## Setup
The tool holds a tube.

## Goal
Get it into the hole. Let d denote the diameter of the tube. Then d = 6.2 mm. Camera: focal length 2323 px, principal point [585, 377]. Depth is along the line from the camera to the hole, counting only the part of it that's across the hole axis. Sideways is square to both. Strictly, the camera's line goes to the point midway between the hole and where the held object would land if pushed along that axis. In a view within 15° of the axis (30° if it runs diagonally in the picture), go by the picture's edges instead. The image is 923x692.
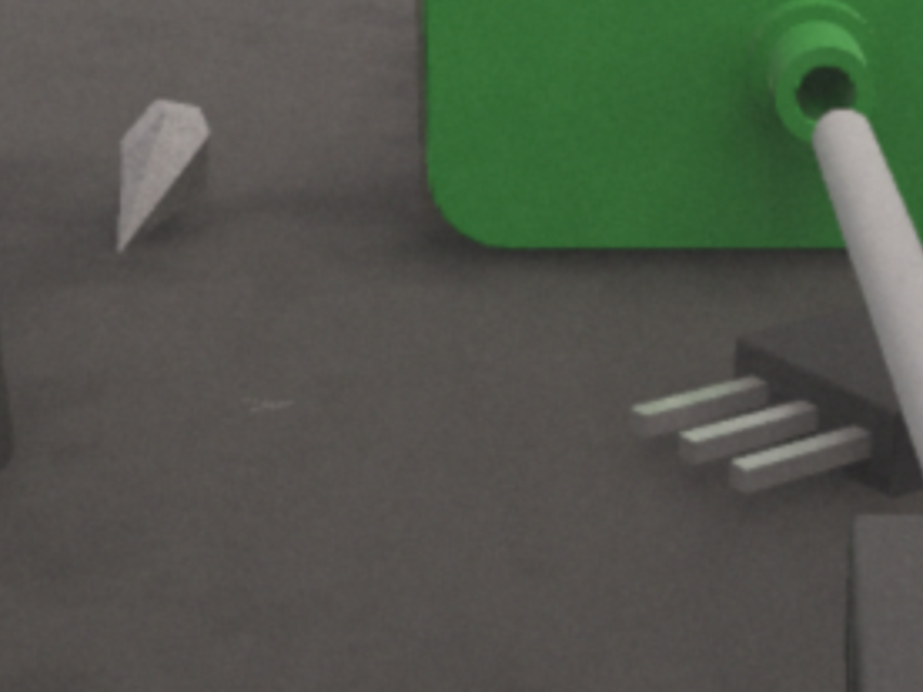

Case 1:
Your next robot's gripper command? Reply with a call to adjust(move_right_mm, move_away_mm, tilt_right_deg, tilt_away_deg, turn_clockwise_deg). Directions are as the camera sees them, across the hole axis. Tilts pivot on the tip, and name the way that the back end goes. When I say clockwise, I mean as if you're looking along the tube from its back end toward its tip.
adjust(-0.1, 0.2, 0, 0, 0)
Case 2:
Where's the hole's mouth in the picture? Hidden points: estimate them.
[825, 95]
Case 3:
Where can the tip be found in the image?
[842, 138]
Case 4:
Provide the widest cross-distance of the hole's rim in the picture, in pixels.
59
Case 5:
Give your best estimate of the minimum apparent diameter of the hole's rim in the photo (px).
56
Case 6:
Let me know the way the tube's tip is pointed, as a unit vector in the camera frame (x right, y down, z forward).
[0.00, -0.37, 0.93]
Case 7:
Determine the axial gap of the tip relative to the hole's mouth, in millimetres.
18.4
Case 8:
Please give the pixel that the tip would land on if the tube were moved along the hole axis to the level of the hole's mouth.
[825, 94]
